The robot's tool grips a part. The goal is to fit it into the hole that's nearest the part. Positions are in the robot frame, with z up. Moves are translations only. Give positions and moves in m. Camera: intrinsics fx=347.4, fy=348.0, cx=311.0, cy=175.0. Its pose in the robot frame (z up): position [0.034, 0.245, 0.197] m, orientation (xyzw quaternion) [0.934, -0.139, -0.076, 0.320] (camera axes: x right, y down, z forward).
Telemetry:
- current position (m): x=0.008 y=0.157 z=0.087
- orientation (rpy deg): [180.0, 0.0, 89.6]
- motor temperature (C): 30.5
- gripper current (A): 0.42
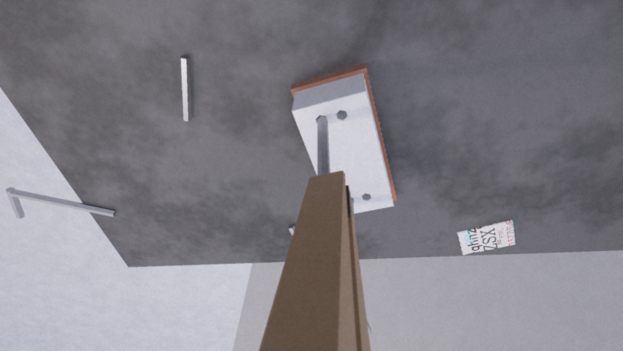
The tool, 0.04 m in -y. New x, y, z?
x=0.008 y=0.117 z=0.087

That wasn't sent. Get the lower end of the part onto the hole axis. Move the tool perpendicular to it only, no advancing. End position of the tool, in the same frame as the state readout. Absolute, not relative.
x=0.007 y=0.157 z=0.087

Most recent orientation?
[180.0, 0.0, 89.6]
